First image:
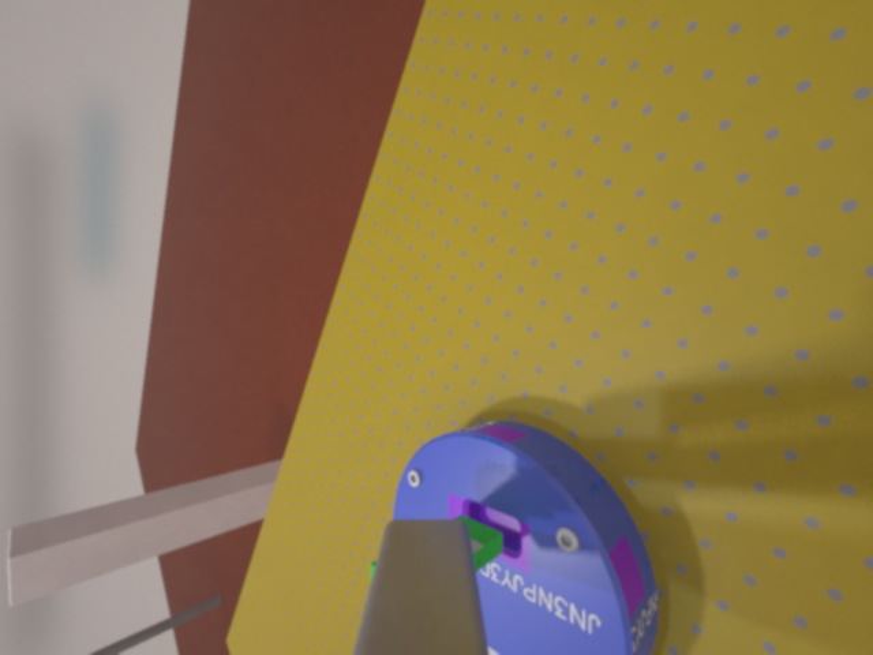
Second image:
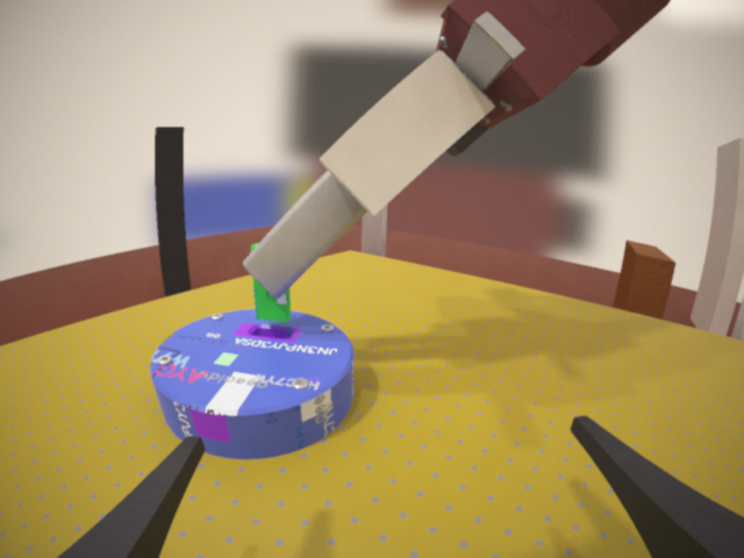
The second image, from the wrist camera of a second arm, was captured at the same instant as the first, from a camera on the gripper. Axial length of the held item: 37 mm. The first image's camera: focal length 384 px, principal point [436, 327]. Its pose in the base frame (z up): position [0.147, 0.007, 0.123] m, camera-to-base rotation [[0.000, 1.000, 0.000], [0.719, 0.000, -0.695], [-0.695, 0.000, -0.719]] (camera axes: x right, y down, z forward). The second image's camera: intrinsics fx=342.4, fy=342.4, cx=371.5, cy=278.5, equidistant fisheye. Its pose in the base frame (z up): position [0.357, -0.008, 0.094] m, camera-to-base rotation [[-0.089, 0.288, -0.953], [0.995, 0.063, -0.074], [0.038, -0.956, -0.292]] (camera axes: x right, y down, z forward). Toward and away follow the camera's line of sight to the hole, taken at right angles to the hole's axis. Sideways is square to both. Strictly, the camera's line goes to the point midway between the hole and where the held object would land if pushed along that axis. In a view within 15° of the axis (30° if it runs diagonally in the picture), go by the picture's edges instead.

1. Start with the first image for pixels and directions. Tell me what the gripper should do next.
Shift the held item 1.5 mm away from the viewer. Then slide it straight in.
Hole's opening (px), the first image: [490, 527]
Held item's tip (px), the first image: [480, 532]
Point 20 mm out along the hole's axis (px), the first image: [449, 552]
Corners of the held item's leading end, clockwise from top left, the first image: [460, 513], [502, 532], [502, 553], [460, 532]
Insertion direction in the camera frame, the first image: [0.69, 0.00, 0.72]
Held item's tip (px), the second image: [273, 318]
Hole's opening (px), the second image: [271, 331]
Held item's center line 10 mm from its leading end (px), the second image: [272, 299]
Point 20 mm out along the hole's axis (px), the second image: [269, 293]
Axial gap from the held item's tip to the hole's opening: 6.6 mm
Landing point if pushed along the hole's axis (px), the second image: [274, 330]
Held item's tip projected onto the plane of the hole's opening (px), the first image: [492, 525]
